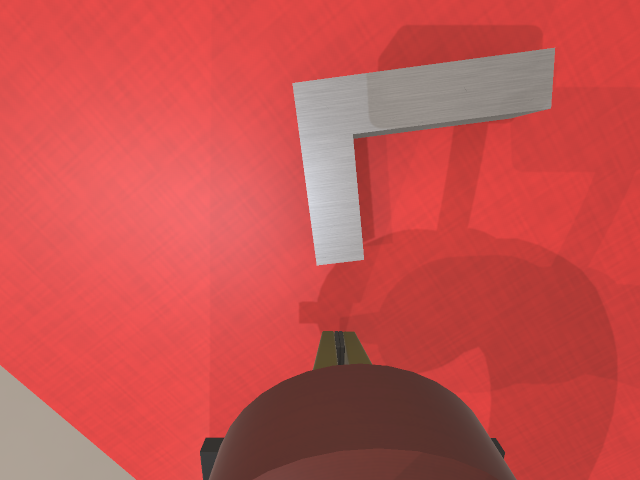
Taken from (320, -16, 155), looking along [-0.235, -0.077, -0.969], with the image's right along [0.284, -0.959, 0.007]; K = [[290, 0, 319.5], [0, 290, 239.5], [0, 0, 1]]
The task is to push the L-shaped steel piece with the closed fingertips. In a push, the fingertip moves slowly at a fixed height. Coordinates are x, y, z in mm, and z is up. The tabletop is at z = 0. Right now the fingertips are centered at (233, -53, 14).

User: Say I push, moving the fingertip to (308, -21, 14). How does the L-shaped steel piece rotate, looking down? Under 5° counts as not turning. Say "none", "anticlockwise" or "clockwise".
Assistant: clockwise

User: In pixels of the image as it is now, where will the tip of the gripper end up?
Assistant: (320, 192)

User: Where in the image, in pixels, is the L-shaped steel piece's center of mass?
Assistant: (383, 138)
